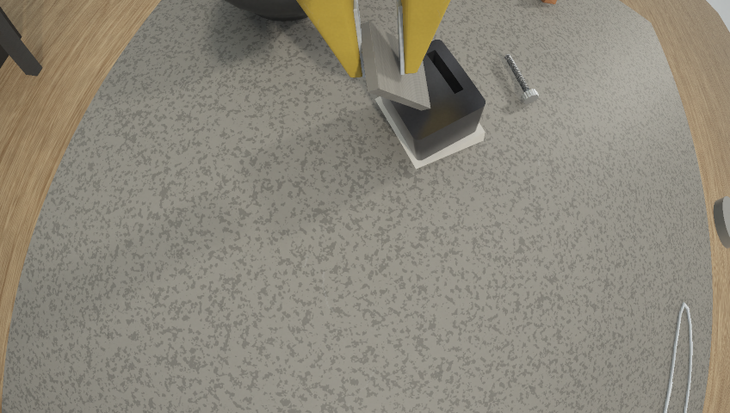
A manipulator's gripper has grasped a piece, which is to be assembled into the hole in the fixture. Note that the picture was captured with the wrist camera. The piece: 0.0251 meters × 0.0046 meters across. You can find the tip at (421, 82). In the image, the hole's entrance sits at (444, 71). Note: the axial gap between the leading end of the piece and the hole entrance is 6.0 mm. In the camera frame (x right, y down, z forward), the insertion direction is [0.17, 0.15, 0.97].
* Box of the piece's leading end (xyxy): [412, 55, 430, 110]
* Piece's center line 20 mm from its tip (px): (402, 72)
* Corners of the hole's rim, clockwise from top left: (426, 54), (435, 49), (463, 89), (454, 93)
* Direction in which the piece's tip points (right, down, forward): [0.51, -0.10, 0.85]
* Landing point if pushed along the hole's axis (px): (422, 88)
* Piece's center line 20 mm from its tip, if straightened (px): (420, 59)
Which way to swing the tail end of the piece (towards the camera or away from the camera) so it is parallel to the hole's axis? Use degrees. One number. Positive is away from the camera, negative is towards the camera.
16
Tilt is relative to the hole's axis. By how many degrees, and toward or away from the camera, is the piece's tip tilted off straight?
16 degrees, away from the camera.
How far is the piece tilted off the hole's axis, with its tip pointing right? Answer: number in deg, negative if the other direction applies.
20
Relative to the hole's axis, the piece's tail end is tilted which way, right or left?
Left
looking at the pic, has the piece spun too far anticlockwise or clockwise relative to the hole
clockwise
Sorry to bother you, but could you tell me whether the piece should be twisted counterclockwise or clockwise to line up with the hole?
Counterclockwise
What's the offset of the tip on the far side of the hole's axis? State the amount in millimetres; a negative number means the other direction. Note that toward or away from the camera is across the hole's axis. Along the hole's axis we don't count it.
-10.1
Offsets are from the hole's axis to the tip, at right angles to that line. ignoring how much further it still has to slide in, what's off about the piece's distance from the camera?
it's too close
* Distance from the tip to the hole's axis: 14.5 mm
